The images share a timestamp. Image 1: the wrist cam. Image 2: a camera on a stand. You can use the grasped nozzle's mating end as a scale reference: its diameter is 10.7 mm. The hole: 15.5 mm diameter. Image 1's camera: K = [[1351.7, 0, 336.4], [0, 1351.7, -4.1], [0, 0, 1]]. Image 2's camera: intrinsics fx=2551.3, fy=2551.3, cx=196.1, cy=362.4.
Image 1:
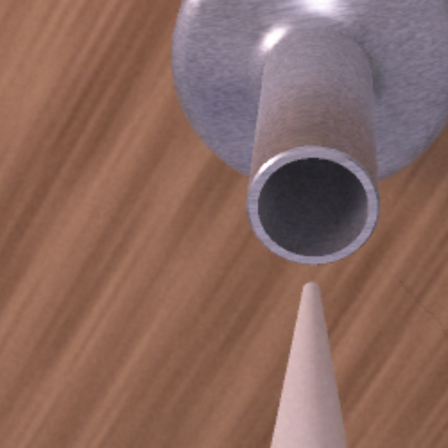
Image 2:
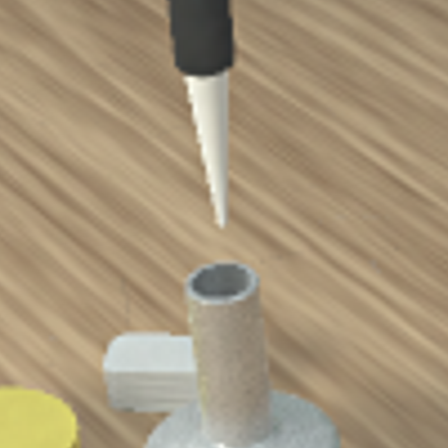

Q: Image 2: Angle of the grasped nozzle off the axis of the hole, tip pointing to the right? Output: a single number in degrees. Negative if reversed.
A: 0

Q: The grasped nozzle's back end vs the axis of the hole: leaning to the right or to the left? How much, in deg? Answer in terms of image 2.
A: 0 degrees

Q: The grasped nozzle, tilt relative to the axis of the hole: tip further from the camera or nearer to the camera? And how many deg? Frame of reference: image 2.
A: 1 degree nearer

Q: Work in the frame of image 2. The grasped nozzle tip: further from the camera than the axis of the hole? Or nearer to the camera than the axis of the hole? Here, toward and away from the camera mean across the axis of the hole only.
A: Nearer

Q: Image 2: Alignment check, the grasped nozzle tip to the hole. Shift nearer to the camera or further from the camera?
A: Further
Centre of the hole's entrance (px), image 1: x=313, y=207
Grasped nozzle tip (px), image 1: x=311, y=289
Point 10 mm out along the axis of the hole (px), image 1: x=312, y=244
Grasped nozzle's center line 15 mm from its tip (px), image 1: x=310, y=358
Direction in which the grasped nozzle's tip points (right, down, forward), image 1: [-0.01, -0.34, 0.94]
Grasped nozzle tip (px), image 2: x=223, y=224
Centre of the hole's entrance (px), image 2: x=221, y=281
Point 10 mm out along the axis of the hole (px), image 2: x=217, y=248
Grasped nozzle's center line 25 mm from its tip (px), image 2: x=213, y=136
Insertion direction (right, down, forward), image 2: [0.10, 0.81, 0.57]
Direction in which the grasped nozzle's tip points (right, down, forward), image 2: [0.10, 0.82, 0.57]
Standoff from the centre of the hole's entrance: 17.3 mm
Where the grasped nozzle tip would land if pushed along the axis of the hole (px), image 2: x=229, y=283
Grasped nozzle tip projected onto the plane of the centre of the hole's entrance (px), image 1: x=313, y=222
